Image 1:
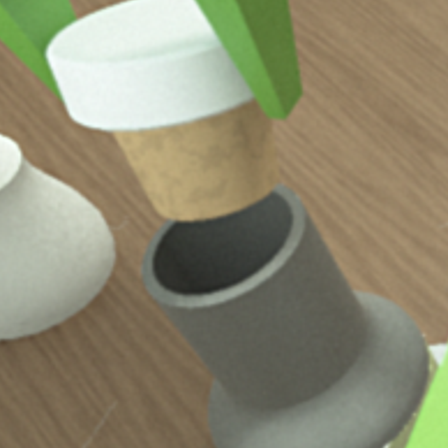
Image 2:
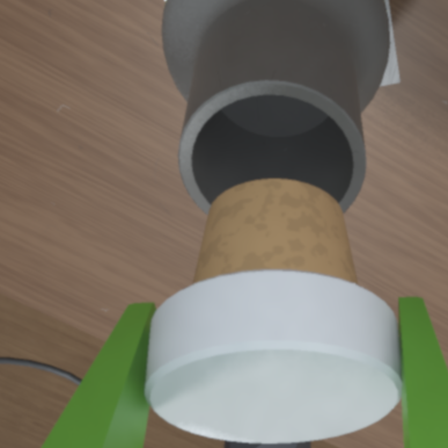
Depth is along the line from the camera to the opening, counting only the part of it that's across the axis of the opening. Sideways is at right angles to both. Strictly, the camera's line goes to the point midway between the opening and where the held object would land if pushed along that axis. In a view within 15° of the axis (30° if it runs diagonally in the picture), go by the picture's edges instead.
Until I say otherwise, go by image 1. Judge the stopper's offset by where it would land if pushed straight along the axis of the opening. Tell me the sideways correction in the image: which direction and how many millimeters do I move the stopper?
Left, 5.0 mm

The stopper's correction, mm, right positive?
-5.0 mm

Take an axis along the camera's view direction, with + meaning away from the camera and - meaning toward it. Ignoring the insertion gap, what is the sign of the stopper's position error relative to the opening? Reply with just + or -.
+

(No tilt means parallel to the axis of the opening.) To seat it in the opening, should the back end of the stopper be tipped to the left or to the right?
left

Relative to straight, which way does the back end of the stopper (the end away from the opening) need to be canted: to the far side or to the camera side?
Camera side

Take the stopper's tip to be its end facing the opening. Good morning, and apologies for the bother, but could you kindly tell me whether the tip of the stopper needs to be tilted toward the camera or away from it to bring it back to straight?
Away

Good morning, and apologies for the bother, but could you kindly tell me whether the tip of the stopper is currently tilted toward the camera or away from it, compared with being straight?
Toward
